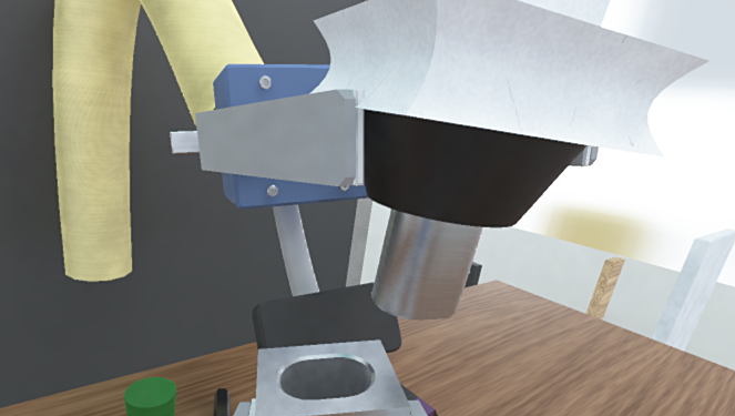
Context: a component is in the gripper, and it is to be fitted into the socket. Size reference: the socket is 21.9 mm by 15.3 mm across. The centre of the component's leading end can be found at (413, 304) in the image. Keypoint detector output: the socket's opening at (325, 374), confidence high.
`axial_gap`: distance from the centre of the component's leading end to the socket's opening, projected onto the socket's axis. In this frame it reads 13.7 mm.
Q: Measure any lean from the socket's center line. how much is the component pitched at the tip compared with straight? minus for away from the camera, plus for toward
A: +2°
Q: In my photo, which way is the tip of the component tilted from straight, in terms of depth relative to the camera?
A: Toward the camera
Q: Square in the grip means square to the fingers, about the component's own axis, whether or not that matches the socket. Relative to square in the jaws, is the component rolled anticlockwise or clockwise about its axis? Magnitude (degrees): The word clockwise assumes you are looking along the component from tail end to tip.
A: 0°
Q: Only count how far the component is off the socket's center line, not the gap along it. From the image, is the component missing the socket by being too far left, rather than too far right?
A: No
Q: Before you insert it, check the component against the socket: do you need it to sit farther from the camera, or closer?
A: Closer
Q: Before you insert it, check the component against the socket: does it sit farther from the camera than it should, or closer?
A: Farther
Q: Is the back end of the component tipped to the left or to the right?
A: right
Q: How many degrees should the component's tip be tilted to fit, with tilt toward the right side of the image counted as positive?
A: 10°
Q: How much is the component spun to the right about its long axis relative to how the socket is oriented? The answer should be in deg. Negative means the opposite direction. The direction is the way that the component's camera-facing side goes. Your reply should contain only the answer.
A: 14
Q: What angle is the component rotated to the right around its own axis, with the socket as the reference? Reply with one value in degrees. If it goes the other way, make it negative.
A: 14
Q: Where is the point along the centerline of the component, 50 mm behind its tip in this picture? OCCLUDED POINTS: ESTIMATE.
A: (474, 78)
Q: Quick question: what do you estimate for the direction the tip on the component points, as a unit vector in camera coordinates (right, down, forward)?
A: [-0.15, 0.92, 0.37]
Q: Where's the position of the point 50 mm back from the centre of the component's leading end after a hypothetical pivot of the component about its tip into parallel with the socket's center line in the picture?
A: (429, 75)
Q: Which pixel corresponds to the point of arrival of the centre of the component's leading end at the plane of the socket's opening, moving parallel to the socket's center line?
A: (410, 352)
